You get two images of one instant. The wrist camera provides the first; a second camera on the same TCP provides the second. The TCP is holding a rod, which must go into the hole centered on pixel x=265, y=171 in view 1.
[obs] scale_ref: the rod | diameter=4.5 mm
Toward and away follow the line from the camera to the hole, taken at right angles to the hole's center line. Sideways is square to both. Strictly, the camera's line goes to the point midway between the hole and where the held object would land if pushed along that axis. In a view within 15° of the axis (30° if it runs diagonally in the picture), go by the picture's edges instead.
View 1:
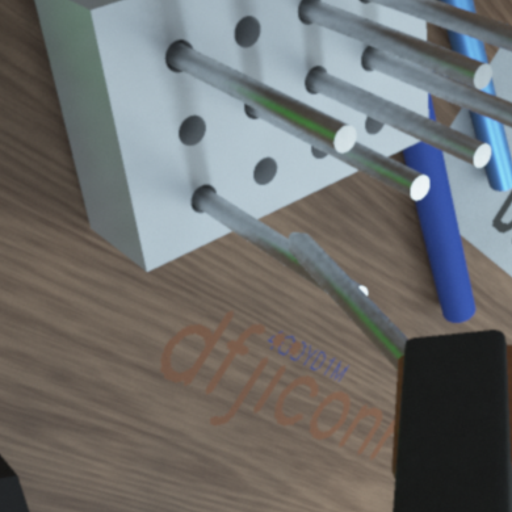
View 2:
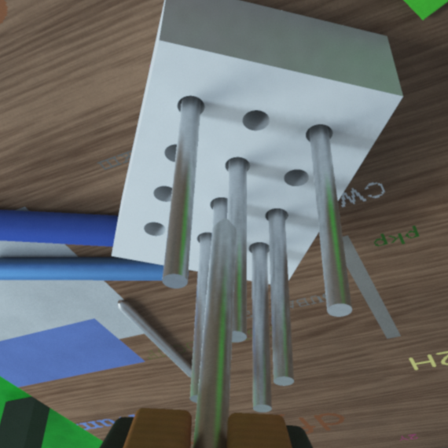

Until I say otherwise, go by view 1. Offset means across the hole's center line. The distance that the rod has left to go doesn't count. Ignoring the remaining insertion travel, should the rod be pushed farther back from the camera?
Yes.
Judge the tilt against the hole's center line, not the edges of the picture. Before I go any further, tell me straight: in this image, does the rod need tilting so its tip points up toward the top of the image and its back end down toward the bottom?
No
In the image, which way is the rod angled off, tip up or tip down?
Tip up
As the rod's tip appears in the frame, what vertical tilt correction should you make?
Tip tilted down
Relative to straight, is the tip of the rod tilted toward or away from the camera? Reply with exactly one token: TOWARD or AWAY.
AWAY
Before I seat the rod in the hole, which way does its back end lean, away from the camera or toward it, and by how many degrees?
Toward the camera, by 4 degrees.
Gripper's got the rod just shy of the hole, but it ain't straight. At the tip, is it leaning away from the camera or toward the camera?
Away
